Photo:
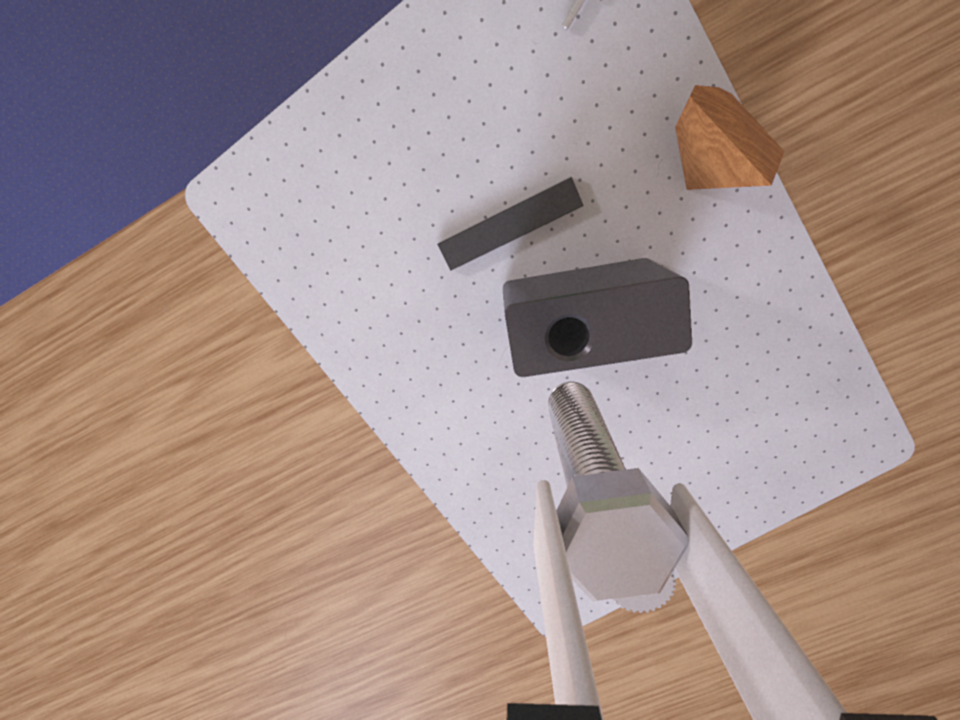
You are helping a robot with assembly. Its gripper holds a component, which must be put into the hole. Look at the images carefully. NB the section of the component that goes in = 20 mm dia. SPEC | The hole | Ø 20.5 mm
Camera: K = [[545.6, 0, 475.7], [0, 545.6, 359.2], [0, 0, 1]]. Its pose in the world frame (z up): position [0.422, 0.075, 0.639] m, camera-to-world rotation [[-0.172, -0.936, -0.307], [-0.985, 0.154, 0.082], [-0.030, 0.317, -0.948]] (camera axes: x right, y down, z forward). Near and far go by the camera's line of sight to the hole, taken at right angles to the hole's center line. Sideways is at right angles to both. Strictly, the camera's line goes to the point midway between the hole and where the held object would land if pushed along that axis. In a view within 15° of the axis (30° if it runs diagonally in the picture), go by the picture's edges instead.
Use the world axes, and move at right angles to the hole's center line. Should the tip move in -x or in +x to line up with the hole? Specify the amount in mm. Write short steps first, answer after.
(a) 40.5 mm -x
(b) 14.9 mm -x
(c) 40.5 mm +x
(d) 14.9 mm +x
Move right ≈ 10.5 mm, along [0.23, -0.97, 0.00]
Move away from the camera ≈ -12.9 mm, along [-0.97, -0.23, 0.00]
x: 10.5 × 0.23 + -12.9 × -0.97 = 14.9 mm
Answer: d

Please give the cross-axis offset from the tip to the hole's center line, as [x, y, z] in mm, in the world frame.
[15.0, -7.2, 0.0]

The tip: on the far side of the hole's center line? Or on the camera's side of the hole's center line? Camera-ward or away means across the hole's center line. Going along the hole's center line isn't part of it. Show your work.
Tip at (570, 401), hole at (569, 338)
Gap along the axis ≈ 43.4 mm
Pushed straight in, it lands at (558, 368)
Its miss has a component of 24.4 px away from the camera
Scale that way ≈ 1.89 px/mm
Offset = 24.4 / 1.89 = 12.9 mm
Answer: Far side

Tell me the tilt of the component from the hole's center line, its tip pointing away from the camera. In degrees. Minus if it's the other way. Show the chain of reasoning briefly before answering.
Tip at (570, 401)
50 mm back along its center line: (589, 458)
If it were straight, that would be at (589, 458)
The difference has a component of 0.0 px towards the camera
At about 2.6 px/mm, that's 0.0 / 2.6 = 0.0 mm
Its tail end leans asin(0.0 / 50) = 0° that way
Answer: 0

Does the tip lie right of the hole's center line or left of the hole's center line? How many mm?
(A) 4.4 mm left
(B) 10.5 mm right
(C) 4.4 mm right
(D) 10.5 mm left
D

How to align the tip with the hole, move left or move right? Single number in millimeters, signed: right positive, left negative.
10.5

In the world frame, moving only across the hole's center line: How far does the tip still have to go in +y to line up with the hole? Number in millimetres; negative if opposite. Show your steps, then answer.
Move right ≈ 10.5 mm, along [0.23, -0.97, 0.00]
Move away from the camera ≈ -12.9 mm, along [-0.97, -0.23, 0.00]
y: 10.5 × -0.97 + -12.9 × -0.23 = -7.2 mm
Answer: -7.2

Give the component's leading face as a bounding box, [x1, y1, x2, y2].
[549, 382, 591, 421]

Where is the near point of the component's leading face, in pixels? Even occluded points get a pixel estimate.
(562, 383)

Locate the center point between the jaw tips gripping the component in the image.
(607, 515)

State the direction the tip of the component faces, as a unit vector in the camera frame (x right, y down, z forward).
[0.03, -0.32, 0.95]

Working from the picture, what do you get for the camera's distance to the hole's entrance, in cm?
27.5 cm
